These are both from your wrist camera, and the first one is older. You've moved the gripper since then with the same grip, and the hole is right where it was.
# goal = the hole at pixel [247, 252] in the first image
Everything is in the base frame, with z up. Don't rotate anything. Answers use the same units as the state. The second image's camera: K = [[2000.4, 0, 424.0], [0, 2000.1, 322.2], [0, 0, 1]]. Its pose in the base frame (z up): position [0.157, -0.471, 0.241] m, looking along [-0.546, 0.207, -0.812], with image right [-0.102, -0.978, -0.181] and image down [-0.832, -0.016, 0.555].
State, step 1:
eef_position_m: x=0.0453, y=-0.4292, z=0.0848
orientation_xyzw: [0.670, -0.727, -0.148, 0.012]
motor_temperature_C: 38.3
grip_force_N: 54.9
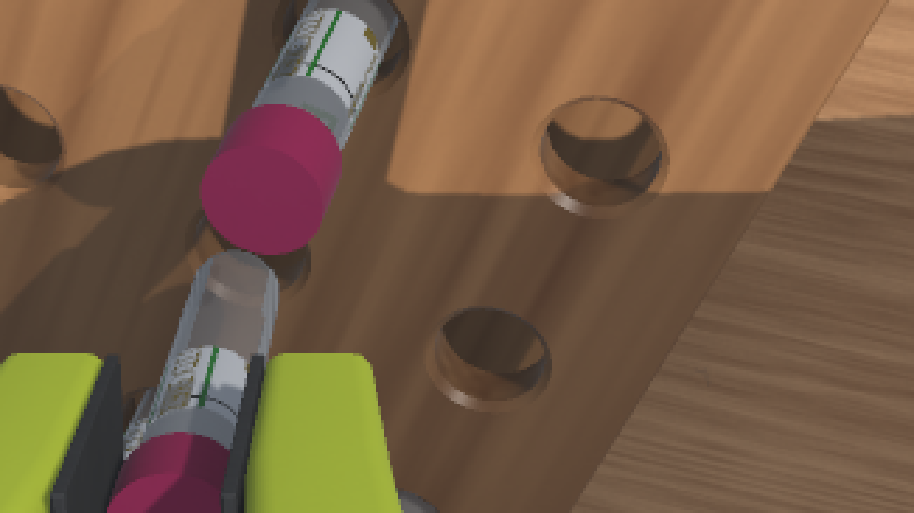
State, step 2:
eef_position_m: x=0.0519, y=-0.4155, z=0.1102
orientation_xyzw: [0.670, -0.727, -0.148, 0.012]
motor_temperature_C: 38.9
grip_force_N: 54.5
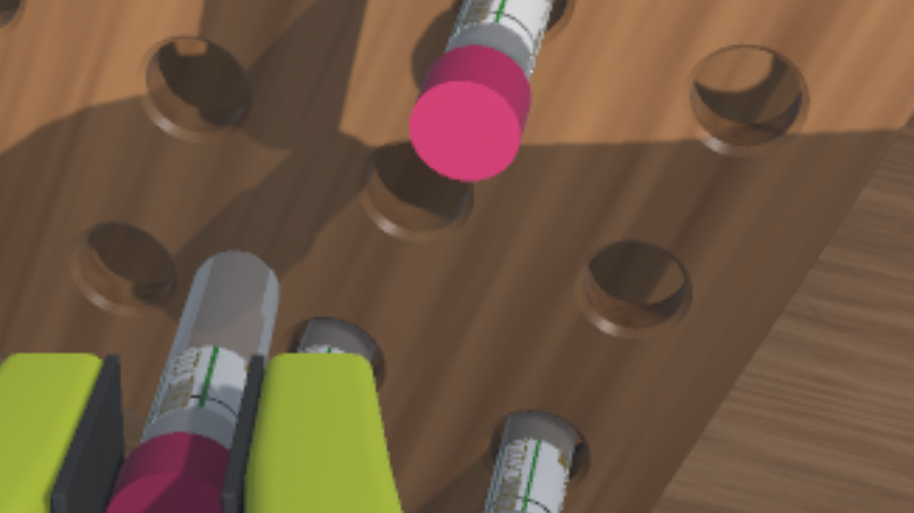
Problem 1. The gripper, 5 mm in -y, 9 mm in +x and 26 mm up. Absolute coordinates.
x=0.0609, y=-0.4205, z=0.1362

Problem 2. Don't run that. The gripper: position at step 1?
x=0.0453, y=-0.4292, z=0.0848
